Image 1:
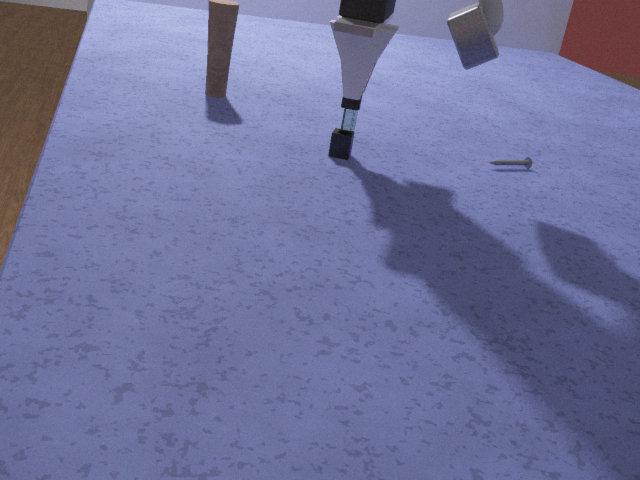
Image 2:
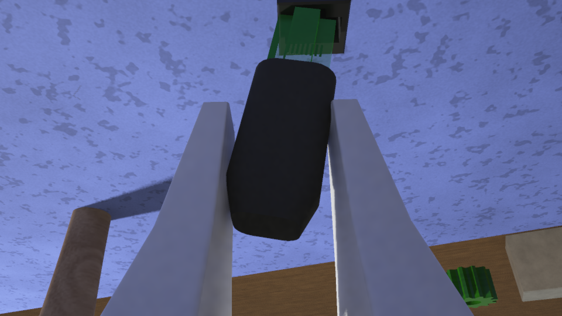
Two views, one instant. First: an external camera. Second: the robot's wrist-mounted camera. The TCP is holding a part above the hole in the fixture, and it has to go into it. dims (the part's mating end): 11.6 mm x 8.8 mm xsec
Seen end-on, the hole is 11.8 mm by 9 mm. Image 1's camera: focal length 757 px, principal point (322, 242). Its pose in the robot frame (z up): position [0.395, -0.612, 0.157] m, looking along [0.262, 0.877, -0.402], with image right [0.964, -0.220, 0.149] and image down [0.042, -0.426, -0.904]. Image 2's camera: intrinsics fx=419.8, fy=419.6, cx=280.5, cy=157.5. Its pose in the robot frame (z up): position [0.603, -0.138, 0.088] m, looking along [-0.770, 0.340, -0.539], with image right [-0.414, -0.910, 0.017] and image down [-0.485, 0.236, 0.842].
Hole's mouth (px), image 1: (343, 132)
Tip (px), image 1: (346, 130)
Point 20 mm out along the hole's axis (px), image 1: (348, 103)
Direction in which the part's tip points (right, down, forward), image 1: [-0.18, 0.96, 0.22]
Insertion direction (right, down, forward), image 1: [-0.15, 0.90, 0.40]
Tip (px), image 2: (306, 29)
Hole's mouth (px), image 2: (312, 31)
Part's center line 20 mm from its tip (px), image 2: (291, 102)
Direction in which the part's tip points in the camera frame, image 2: [0.17, -0.83, 0.53]
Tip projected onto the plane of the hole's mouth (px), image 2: (306, 25)
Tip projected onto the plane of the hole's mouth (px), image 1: (345, 132)
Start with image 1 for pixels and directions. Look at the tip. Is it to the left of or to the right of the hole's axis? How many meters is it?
Right, 0.0016 m
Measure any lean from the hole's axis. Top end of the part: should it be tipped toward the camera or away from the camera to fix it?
toward
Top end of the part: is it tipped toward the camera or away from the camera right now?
away
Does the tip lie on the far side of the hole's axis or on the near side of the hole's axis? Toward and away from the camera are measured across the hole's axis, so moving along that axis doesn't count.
Far side
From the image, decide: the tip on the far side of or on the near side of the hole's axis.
Far side
